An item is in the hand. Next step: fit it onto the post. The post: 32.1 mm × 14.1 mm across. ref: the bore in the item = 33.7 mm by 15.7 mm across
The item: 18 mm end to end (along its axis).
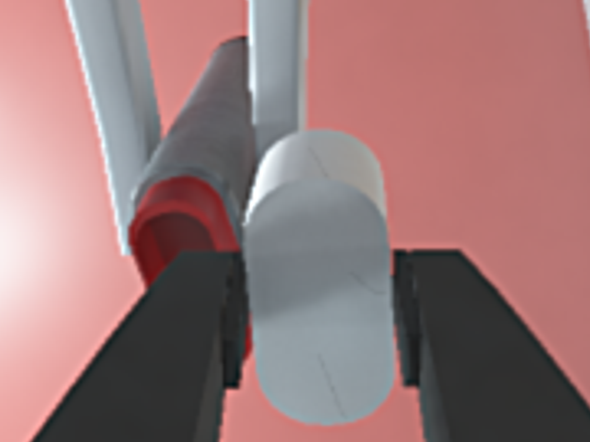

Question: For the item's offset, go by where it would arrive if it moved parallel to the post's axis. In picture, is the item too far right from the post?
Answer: Yes

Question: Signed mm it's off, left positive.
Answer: -19 mm

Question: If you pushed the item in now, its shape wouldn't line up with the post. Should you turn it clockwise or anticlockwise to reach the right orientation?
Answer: Turn it anticlockwise.

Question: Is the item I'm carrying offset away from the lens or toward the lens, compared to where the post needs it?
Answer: It's offset toward the lens.

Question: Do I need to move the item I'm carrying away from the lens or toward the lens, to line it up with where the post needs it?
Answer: I need to move it away from the lens.

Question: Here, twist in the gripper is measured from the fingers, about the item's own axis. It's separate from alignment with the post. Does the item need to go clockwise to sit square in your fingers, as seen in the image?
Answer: Yes

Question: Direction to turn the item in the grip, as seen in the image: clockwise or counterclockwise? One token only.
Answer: clockwise
